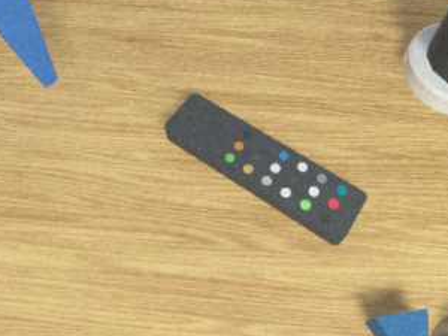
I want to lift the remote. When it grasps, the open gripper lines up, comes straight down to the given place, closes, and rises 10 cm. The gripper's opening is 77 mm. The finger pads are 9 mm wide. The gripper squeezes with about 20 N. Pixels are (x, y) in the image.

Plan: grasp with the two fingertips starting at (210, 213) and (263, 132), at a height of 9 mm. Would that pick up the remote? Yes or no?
Yes
